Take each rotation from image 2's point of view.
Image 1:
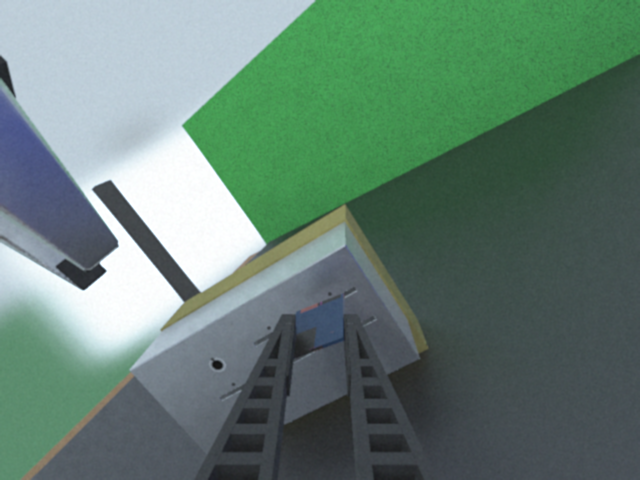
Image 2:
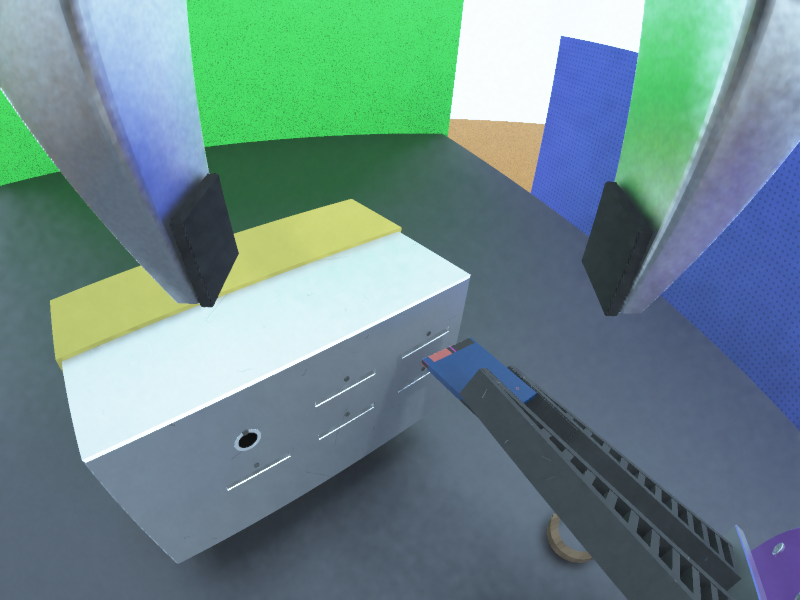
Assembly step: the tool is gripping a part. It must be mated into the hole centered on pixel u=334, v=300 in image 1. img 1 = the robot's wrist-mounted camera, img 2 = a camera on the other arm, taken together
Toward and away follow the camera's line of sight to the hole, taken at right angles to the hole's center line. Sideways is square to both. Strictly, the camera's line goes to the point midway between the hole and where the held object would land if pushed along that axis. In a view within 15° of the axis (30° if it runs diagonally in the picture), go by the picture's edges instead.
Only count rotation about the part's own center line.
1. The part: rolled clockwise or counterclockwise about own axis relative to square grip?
Counterclockwise
